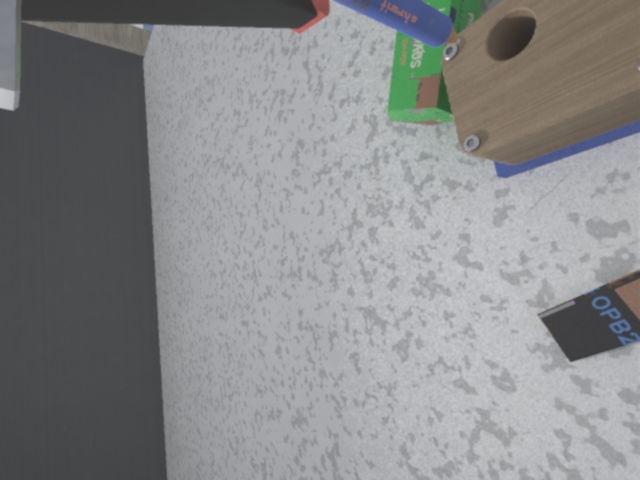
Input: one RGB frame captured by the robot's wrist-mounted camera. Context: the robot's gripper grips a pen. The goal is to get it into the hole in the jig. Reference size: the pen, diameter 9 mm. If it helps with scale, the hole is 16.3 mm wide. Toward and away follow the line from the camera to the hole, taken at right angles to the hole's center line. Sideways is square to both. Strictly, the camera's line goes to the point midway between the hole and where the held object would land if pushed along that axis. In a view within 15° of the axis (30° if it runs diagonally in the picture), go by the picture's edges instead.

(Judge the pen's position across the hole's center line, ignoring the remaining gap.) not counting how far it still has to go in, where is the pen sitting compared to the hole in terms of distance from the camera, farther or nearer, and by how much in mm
farther, 1.4 mm
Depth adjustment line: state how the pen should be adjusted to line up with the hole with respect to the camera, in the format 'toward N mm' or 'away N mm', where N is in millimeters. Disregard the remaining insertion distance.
toward 1.4 mm
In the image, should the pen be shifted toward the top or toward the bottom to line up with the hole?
Toward the top
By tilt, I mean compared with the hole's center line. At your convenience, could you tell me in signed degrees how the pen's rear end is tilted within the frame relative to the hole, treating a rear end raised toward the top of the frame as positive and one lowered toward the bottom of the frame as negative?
-3°
